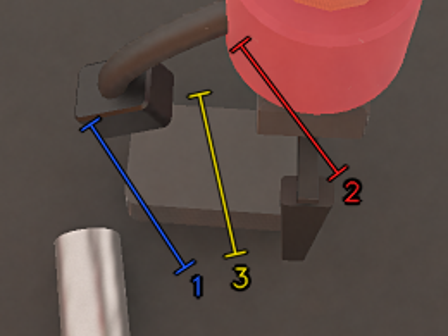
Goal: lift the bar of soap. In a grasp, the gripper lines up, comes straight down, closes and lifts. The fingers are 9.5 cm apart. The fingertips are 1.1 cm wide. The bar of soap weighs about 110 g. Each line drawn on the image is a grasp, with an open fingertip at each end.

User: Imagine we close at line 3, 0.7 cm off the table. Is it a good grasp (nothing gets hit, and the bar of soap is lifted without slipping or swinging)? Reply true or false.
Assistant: true
